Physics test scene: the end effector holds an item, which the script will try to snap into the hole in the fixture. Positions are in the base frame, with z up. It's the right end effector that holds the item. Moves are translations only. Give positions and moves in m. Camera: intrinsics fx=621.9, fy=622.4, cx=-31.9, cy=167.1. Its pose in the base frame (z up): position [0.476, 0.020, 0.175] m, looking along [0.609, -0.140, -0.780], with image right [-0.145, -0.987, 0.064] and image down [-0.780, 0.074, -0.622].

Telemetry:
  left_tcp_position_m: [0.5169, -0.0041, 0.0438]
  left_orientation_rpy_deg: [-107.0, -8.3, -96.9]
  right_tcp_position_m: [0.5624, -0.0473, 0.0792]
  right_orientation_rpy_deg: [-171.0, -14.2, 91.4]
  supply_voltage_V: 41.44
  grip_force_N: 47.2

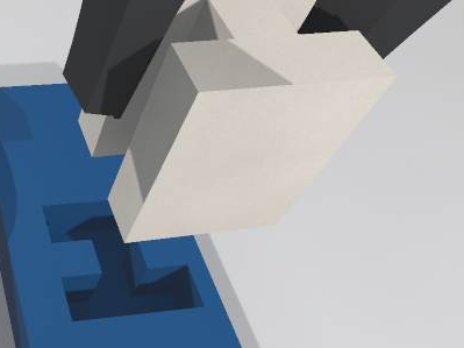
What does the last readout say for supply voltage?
41.44 V

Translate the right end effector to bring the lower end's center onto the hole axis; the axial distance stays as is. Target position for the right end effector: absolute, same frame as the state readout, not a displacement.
[0.5624, -0.0443, 0.0792]

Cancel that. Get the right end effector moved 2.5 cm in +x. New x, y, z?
[0.5874, -0.0473, 0.0792]
